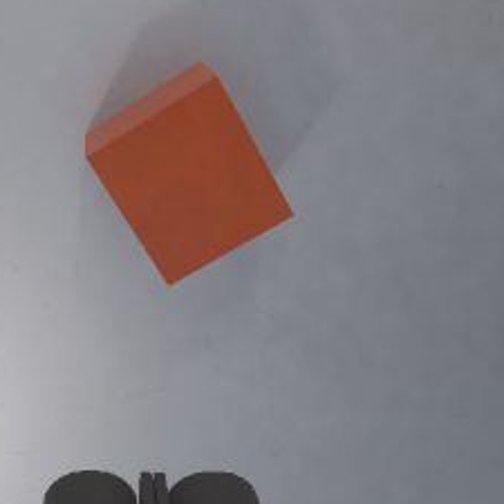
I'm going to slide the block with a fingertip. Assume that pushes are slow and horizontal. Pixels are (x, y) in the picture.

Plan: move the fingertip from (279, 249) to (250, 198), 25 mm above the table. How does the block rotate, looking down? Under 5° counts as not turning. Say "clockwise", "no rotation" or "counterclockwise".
counterclockwise
